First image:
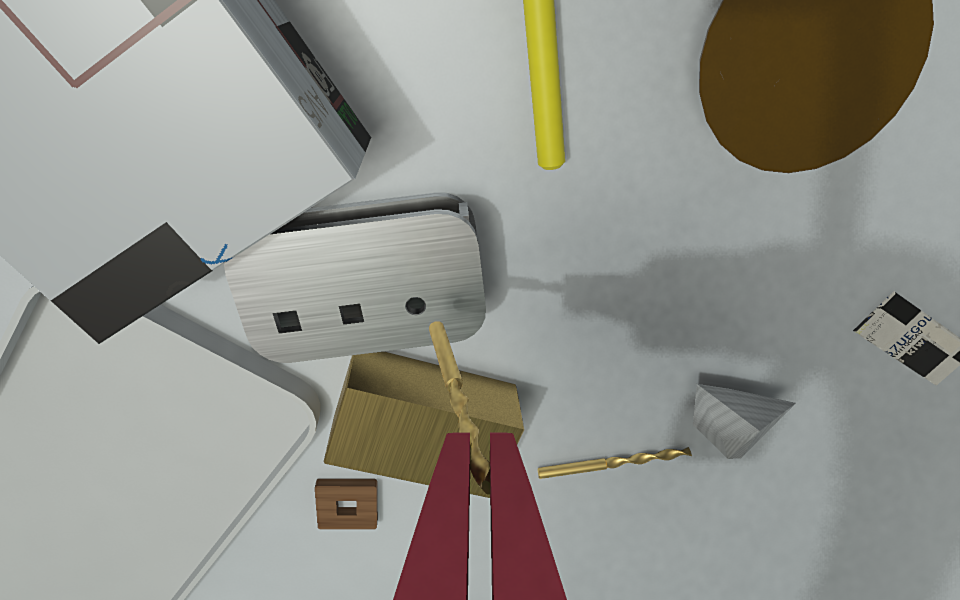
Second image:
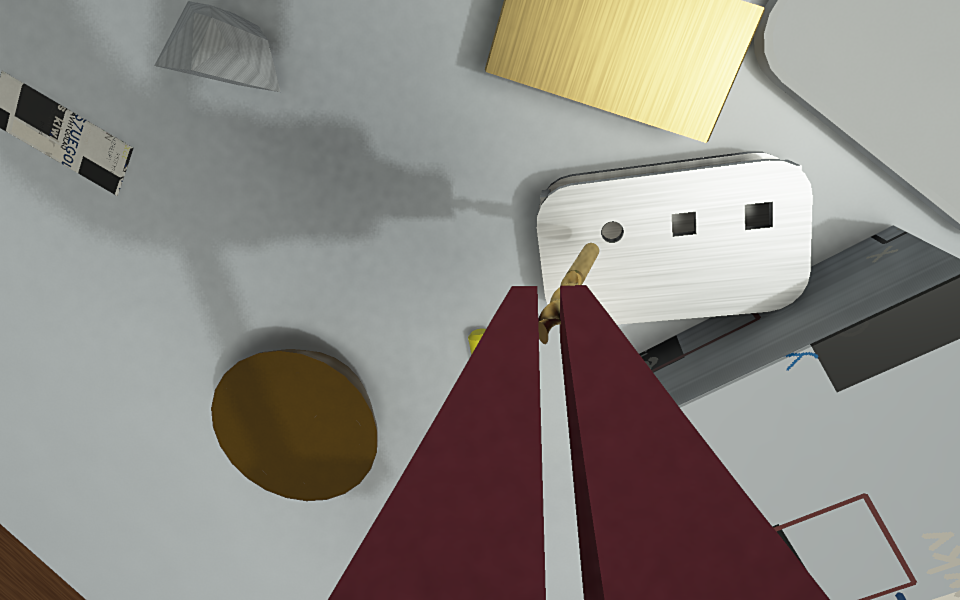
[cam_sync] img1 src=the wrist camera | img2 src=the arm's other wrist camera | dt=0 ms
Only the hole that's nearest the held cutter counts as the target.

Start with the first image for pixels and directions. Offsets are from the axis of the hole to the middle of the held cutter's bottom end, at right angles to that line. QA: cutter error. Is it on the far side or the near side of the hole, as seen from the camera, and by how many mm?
Near side, 1.8 mm
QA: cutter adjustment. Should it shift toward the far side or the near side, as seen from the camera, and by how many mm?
Far side, 1.8 mm
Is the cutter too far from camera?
No
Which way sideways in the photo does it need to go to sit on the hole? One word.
left
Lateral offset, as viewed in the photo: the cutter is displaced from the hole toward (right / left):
Right
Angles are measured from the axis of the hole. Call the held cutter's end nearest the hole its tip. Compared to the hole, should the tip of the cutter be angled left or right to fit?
Right.
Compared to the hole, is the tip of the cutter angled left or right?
Left.
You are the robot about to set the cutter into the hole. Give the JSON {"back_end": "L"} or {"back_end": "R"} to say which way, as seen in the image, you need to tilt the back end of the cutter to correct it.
{"back_end": "L"}
